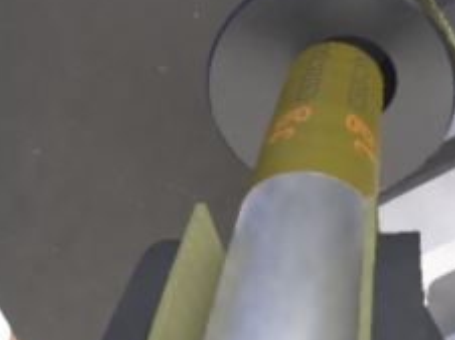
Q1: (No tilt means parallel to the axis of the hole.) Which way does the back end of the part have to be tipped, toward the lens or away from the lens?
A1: Toward the lens

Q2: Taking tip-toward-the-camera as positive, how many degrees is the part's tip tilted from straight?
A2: 6 degrees

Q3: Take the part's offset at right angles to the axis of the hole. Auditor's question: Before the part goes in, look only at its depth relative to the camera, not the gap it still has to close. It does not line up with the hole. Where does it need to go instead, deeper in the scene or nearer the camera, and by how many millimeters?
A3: Nearer the camera, 0.7 mm

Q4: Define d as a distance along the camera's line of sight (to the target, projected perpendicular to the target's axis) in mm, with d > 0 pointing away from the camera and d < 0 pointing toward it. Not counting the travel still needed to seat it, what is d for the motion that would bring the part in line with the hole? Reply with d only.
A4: -0.7

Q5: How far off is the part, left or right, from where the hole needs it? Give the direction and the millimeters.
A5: 2.3 mm left

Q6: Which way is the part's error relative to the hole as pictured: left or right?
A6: Left
